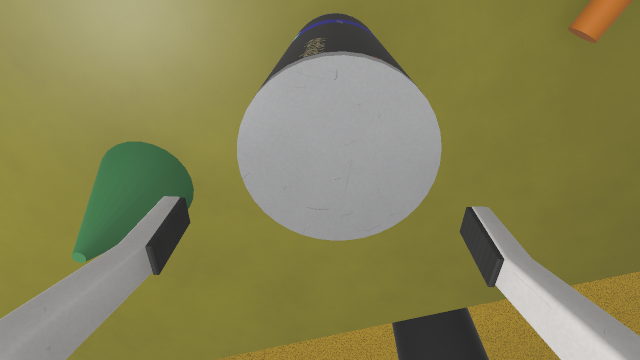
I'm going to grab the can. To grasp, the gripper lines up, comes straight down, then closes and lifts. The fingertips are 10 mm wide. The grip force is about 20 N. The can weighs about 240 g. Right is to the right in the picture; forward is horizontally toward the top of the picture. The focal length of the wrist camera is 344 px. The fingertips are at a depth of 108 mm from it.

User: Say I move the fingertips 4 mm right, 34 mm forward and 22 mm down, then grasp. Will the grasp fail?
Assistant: No

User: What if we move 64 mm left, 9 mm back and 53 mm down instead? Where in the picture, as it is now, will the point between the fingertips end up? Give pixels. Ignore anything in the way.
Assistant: (189, 162)

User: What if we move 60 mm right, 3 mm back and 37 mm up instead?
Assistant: (593, 326)

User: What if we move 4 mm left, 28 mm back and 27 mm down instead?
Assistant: (315, 232)
